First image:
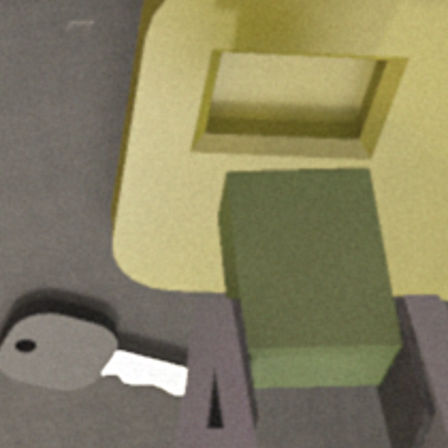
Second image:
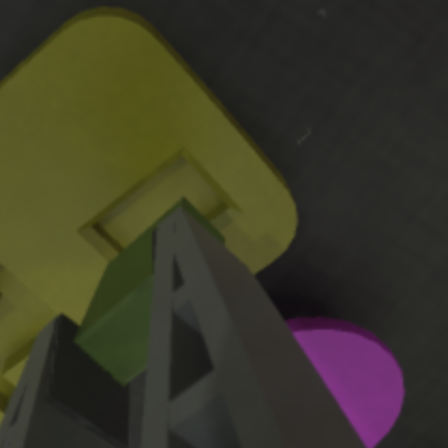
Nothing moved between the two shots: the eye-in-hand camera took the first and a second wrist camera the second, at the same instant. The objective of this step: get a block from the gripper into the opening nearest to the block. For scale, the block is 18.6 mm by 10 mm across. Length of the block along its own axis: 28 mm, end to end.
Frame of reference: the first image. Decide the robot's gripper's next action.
Tilt the block's tail end 3° right and 11° closer to the camera, pivoting on its leading end. Turn it 5° clockwise, as seen from its tail end. Shift the block 2.9 mm right. Then guide it straight in.
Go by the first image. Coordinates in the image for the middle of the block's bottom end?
[290, 188]
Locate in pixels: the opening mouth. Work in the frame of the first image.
[295, 106]
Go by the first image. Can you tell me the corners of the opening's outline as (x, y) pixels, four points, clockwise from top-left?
[224, 61], [390, 68], [361, 149], [205, 142]
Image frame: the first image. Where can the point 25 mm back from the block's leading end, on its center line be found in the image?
[314, 352]
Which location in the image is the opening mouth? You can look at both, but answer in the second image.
[160, 222]
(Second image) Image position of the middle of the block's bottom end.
[165, 249]
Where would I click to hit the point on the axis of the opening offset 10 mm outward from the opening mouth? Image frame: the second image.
[161, 249]
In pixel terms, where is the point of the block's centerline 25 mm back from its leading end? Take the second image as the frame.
[145, 321]
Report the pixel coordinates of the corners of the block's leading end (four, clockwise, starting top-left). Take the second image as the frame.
[113, 262], [184, 200], [219, 235], [147, 295]
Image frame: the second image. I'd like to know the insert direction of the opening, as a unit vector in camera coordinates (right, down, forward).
[0.02, -0.57, 0.82]
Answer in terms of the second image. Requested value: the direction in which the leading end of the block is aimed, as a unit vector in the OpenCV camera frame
[0.16, -0.45, 0.88]
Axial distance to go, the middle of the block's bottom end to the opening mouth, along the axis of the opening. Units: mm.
14.8 mm
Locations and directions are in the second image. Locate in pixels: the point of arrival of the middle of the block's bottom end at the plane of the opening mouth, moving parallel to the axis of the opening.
[163, 208]
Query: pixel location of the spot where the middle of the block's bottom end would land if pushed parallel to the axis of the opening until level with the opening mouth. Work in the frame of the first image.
[275, 116]
